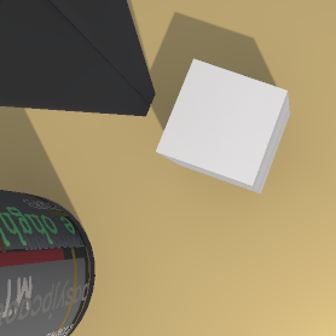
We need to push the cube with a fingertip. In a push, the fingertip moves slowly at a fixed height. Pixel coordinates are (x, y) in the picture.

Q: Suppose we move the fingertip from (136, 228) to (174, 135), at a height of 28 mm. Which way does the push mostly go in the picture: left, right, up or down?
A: up

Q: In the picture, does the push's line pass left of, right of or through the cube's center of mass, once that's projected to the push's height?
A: Left of it

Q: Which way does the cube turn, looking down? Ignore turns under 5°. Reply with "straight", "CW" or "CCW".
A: CW
